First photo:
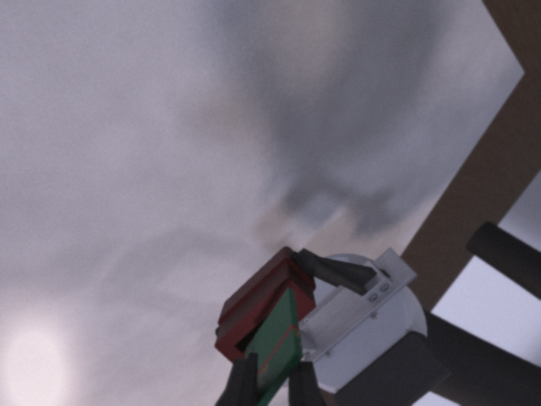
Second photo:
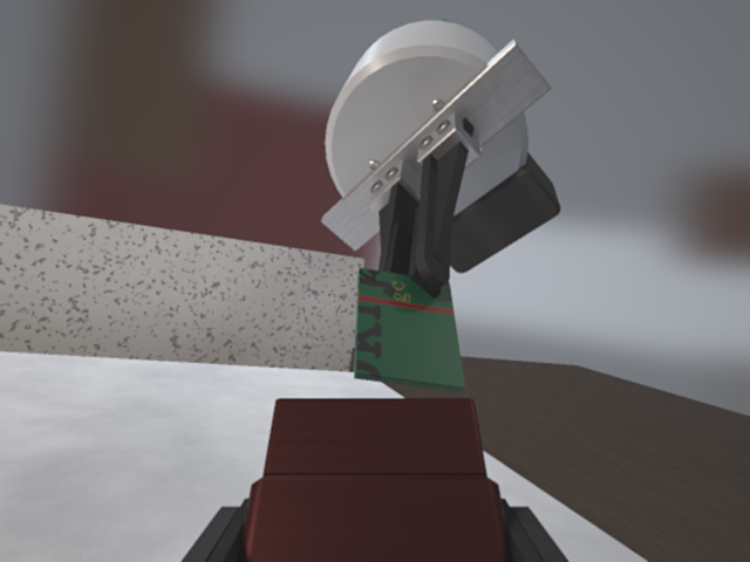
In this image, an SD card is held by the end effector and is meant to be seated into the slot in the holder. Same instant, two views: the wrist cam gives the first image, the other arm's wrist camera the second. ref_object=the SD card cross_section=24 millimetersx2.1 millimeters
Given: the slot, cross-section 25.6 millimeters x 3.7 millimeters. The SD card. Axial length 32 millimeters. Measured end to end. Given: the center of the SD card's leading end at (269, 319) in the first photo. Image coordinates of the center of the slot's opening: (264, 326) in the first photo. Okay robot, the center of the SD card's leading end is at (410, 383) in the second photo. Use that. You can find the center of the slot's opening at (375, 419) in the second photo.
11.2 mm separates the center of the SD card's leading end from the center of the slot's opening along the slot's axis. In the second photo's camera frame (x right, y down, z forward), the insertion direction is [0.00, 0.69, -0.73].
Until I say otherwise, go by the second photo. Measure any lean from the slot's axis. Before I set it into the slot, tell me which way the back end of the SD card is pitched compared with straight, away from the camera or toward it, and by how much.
Toward the camera by 2°

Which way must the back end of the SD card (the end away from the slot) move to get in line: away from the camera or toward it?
Away from the camera

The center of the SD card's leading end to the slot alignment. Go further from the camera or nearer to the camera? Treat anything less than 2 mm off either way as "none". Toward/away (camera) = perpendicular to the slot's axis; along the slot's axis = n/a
Nearer

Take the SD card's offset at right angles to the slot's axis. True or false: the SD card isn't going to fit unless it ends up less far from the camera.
True

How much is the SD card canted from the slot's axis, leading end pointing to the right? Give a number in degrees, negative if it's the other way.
0

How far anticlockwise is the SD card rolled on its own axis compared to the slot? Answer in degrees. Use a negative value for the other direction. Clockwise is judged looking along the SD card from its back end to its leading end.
13

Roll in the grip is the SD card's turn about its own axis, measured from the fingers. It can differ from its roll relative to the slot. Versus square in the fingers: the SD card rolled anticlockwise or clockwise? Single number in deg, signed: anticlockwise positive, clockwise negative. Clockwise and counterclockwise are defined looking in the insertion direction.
-31
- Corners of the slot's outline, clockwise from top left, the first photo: (234, 346), (287, 298), (295, 305), (242, 353)
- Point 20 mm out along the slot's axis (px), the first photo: (261, 362)
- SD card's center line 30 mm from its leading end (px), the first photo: (269, 390)
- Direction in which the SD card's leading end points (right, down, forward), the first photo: [0.00, -0.20, 0.98]
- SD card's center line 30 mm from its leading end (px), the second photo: (404, 282)
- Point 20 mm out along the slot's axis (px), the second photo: (375, 337)
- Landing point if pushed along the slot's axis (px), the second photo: (413, 431)
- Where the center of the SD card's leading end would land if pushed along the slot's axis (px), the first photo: (270, 302)

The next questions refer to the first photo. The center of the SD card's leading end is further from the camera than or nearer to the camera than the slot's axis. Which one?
Nearer

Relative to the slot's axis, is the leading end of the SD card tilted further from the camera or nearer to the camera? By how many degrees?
Nearer, 1°
